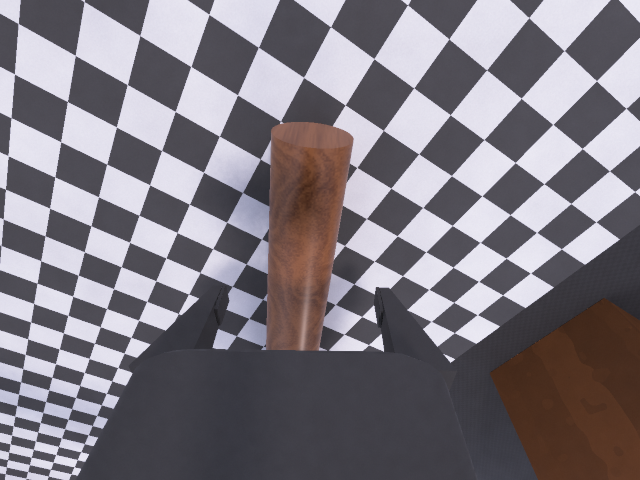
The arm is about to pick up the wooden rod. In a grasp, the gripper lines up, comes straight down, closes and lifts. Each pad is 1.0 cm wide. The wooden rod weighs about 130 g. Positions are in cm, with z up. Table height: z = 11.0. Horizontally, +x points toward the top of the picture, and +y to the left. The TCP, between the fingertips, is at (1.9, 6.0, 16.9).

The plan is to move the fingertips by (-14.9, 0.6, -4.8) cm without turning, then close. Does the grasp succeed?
No.

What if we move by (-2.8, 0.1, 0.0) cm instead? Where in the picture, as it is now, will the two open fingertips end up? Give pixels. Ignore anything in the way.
(233, 333) and (366, 335)

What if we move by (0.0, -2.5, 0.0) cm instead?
(283, 293) and (430, 295)

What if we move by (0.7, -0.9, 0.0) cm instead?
(244, 281) and (395, 283)

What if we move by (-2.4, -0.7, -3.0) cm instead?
(259, 287) and (376, 289)

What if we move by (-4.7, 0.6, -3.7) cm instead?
(244, 306) and (350, 307)

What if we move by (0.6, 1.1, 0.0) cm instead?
(201, 282) and (350, 284)

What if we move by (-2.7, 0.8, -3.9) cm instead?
(237, 280) and (348, 281)
